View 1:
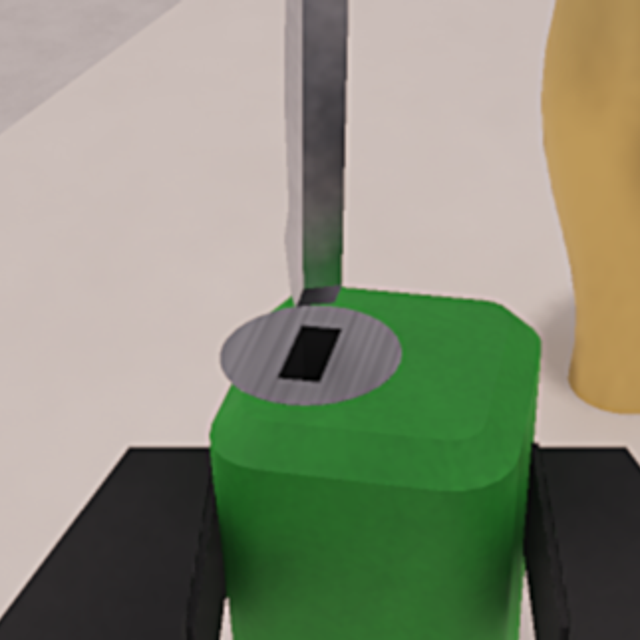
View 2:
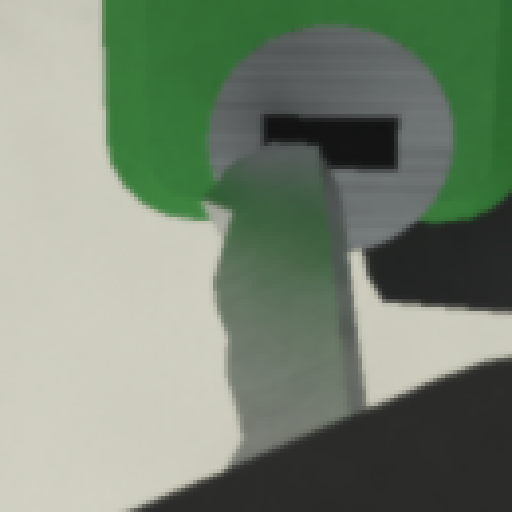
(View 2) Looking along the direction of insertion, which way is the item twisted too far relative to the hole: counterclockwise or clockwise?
counterclockwise
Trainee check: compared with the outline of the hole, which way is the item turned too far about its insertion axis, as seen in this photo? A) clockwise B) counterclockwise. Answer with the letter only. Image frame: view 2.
B
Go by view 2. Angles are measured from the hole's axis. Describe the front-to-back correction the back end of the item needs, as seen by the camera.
Leaning away from the camera
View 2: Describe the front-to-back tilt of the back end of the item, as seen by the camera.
Leaning toward the camera
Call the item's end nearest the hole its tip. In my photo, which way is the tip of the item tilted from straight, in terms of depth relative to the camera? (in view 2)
Away from the camera
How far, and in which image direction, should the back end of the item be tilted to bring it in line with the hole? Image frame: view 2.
2° to the left
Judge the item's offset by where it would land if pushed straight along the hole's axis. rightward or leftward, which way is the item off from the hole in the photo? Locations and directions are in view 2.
leftward
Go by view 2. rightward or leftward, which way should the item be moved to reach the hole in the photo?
rightward
